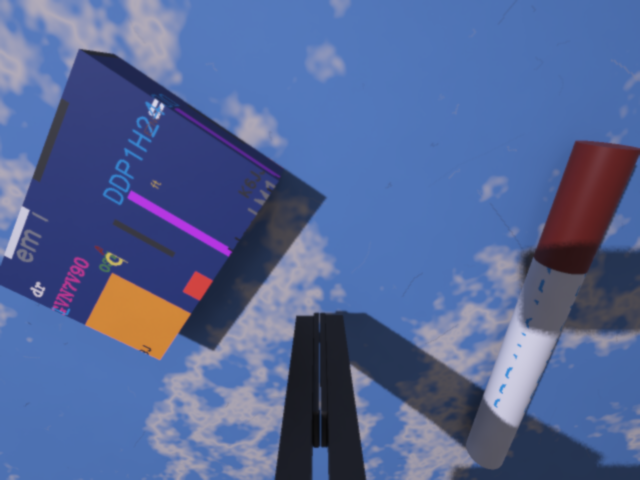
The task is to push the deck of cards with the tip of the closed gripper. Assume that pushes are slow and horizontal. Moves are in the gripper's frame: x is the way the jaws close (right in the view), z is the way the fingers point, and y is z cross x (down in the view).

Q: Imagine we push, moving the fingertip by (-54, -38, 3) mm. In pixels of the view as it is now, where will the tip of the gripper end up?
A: (154, 235)

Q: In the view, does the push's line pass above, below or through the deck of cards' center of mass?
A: Through it

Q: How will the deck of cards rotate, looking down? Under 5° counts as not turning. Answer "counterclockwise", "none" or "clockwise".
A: none
